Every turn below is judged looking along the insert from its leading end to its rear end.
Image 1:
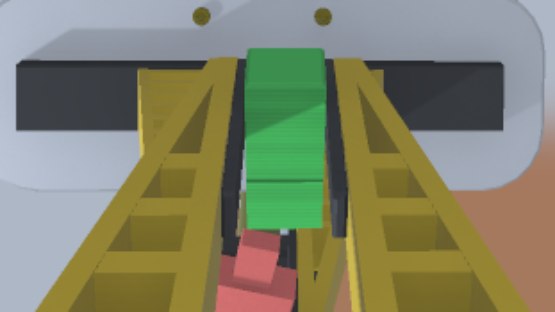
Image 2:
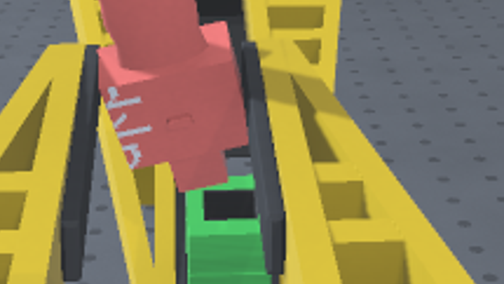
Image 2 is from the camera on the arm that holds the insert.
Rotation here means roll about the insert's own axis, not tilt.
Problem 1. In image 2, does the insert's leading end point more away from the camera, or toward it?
away
